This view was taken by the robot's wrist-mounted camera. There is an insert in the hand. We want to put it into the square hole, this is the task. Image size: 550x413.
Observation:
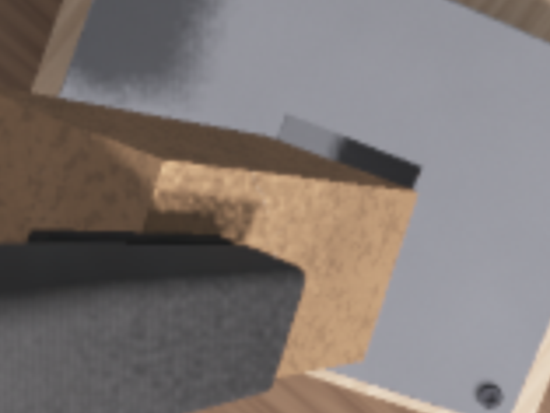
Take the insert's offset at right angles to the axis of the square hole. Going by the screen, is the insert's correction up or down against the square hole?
The correction is down on the screen.

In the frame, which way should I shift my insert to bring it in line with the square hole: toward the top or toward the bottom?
bottom

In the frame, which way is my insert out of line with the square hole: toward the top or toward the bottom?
top

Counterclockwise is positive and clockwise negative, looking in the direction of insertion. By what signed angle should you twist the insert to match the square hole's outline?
-4°

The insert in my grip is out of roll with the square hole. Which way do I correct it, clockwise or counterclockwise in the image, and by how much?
Clockwise, by 4°.

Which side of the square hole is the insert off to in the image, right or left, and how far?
Right, 1.2 mm

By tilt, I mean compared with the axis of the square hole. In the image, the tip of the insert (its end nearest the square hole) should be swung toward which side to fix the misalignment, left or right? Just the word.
left

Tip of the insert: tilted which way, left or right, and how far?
26° to the right

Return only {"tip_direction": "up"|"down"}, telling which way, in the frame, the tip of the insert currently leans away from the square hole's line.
{"tip_direction": "down"}

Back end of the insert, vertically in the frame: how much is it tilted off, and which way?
12°, up
